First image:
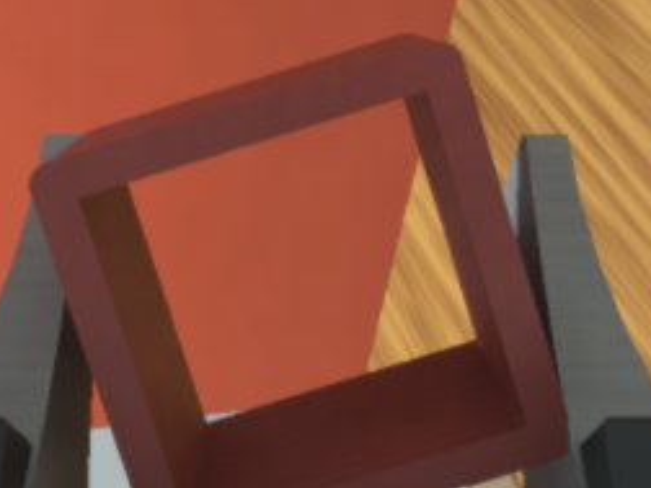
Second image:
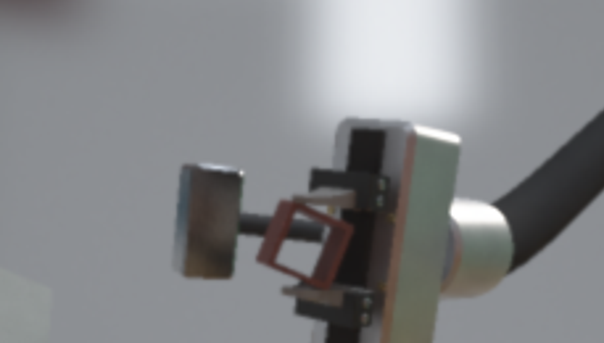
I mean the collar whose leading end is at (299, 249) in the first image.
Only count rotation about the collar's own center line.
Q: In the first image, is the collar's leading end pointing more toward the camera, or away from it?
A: Away
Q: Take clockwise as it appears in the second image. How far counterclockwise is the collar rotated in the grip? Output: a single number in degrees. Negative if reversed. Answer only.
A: -17
